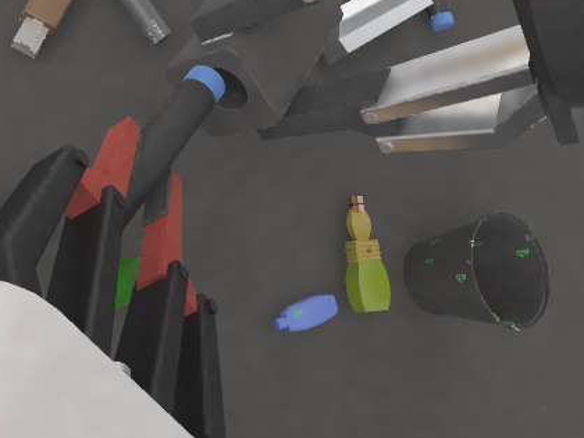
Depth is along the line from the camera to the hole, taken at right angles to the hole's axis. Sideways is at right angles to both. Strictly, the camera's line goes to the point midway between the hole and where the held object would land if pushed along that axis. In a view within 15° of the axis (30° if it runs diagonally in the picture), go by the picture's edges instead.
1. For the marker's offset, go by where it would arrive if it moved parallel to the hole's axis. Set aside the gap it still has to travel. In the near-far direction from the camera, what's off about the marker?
It's too near the camera.
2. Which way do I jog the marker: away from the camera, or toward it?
away
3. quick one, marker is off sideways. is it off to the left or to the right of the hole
to the left
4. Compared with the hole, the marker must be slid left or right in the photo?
Right
